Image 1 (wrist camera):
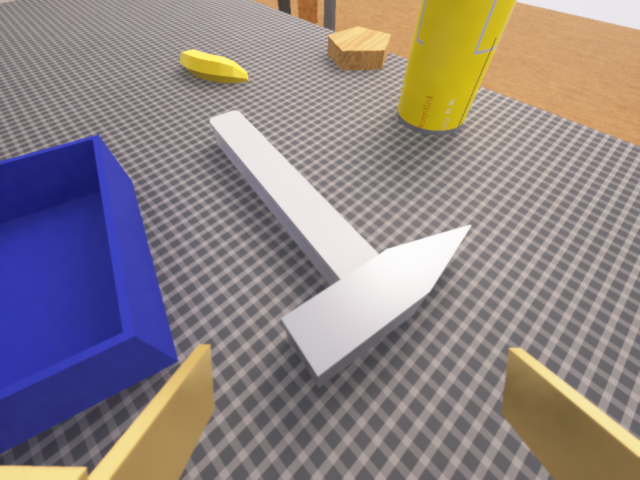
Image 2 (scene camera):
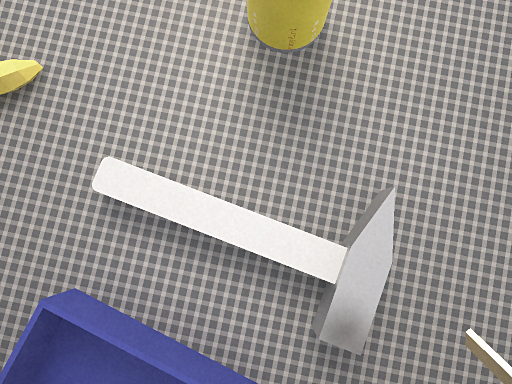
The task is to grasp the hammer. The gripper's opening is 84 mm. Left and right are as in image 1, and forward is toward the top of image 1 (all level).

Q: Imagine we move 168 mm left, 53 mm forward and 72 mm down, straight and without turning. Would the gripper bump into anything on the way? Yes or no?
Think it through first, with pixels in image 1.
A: Path of the gripper's tip: (357, 379) to (61, 305)
Height above the table: 71 mm to -1 mm
After 61 mm, a finger hits the tray at (96, 354).
Answer: Yes

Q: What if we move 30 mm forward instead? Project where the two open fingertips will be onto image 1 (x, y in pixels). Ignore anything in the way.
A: (231, 285) and (472, 287)

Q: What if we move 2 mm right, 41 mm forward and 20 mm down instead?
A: (251, 282) and (447, 284)

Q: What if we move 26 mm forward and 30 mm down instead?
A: (248, 325) and (444, 327)
